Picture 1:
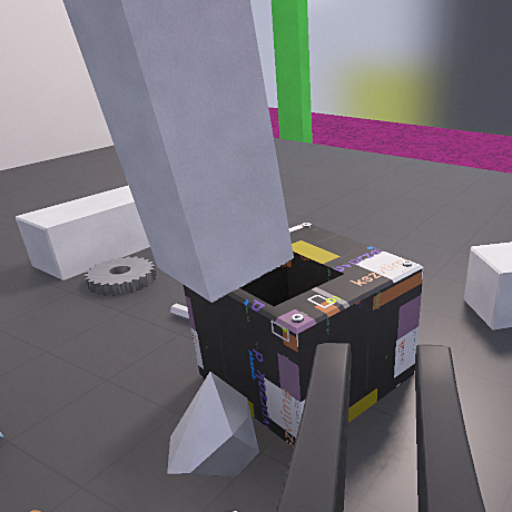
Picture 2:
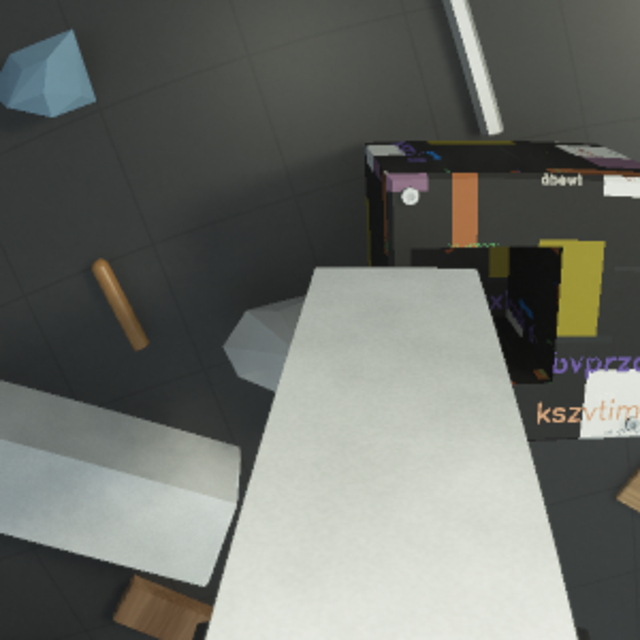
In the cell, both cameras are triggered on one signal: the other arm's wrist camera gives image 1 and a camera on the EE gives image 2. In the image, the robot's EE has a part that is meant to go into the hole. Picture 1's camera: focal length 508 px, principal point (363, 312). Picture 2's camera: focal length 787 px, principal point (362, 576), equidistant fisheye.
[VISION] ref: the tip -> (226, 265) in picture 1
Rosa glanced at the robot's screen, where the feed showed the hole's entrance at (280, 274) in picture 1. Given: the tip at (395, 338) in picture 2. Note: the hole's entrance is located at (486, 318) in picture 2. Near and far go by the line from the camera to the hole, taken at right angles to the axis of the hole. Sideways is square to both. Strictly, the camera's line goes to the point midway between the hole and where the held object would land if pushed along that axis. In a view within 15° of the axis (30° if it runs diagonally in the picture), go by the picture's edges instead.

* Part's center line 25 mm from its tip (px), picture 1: (210, 206)
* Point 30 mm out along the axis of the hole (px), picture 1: (275, 208)
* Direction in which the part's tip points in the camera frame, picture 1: [0.07, 0.81, 0.59]
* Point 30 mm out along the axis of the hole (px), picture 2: (514, 363)
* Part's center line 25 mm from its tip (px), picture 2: (395, 381)
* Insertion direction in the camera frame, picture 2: [-0.09, -0.63, 0.77]
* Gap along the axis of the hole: 12.9 mm
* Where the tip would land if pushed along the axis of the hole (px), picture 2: (389, 320)
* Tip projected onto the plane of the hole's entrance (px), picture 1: (230, 294)

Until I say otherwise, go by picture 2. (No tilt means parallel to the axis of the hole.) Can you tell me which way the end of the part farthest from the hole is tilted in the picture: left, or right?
Left

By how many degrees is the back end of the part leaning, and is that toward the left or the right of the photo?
6.5°, toward the left.

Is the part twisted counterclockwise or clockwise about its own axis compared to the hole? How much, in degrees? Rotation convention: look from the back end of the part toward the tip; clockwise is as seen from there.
1.4° clockwise

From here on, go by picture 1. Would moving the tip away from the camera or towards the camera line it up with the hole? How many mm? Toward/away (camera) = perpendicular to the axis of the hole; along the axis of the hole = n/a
14.4 mm away

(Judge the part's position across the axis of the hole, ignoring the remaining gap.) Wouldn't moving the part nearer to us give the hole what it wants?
No
